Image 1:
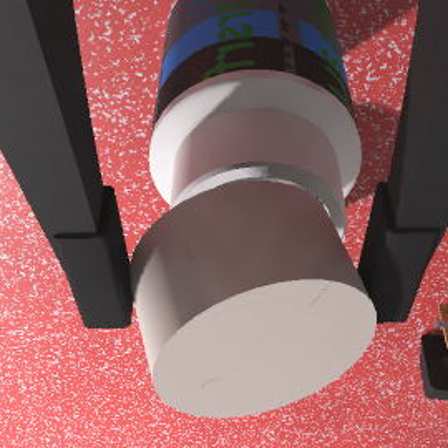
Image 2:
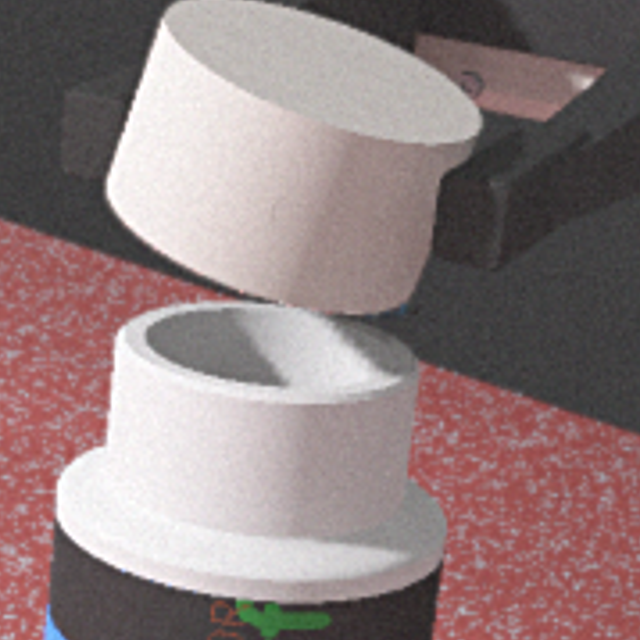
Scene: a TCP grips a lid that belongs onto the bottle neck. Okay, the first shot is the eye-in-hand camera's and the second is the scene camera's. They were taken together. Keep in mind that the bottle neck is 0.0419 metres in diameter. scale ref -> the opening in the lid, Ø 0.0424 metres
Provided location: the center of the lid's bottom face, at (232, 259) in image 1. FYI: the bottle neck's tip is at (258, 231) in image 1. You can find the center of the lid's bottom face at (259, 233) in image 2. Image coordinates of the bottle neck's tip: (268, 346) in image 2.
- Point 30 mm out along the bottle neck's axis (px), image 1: (261, 338)
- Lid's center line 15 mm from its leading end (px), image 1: (252, 314)
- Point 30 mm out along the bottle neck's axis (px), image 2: (291, 134)
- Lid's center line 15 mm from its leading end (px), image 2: (296, 137)
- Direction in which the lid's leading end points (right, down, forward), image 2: [-0.28, 0.85, 0.45]
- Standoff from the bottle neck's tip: 14 mm
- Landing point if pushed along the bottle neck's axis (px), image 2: (249, 327)
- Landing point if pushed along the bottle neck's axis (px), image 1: (232, 213)
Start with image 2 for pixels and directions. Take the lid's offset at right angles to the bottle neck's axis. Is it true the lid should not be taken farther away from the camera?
Yes
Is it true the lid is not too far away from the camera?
No
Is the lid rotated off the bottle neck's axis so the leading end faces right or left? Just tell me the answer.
Left
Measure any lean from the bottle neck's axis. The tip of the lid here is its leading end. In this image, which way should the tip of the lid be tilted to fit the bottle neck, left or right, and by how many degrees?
Right, 14 degrees
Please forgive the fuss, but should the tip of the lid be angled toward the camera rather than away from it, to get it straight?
Yes
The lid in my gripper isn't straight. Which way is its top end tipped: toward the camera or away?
Toward the camera.
